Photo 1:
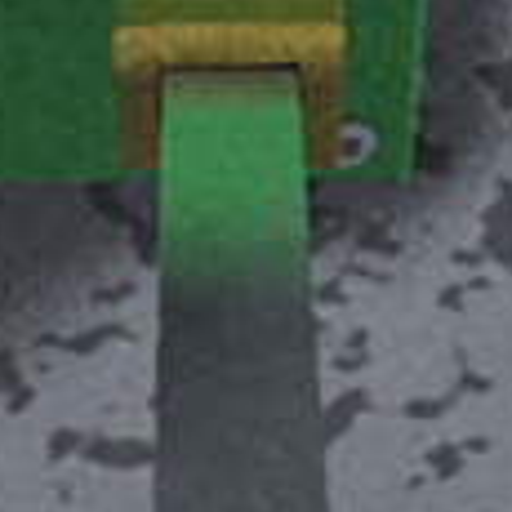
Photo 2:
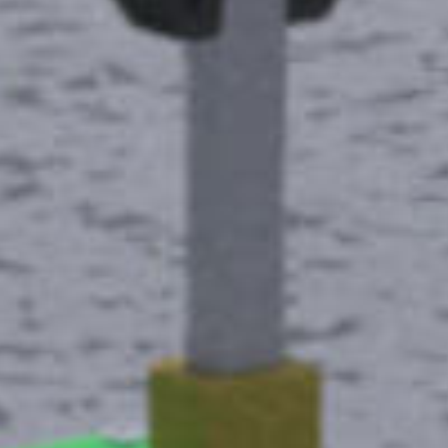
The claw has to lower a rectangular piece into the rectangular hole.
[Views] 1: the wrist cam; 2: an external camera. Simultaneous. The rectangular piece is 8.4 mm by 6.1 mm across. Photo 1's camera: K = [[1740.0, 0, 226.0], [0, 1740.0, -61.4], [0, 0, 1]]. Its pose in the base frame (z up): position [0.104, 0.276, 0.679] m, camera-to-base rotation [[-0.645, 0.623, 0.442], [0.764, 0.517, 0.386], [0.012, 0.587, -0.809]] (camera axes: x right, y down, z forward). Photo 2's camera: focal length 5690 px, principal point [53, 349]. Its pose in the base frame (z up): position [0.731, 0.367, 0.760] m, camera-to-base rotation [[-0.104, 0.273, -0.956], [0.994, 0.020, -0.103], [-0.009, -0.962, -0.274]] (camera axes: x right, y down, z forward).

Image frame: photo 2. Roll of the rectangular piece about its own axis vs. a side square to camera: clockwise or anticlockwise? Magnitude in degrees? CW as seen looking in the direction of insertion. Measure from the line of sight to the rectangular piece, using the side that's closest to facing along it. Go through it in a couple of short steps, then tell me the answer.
Across its leading end, its midline runs from [201, 369] to [266, 356]
Square to the camera, that would run from [194, 362] to [274, 363]
So it's rolled about 36° anticlockwise
Answer: anticlockwise, 36°
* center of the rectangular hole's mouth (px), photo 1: [229, 103]
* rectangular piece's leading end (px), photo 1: [229, 104]
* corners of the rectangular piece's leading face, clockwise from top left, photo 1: [162, 69], [296, 68], [294, 139], [164, 140]
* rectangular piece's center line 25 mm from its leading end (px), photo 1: [237, 424]
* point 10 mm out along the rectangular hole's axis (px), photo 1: [231, 215]
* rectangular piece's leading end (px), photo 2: [234, 362]
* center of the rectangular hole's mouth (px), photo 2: [234, 364]
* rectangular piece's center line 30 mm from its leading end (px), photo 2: [235, 83]
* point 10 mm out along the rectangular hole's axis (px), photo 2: [234, 272]
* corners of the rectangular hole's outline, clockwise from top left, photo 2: [182, 364], [250, 351], [286, 364], [218, 378]
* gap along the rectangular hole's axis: 0.2 mm
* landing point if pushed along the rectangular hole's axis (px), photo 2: [234, 364]
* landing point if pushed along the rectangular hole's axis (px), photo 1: [229, 103]
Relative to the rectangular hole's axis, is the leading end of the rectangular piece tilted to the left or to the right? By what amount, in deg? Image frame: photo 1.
0°
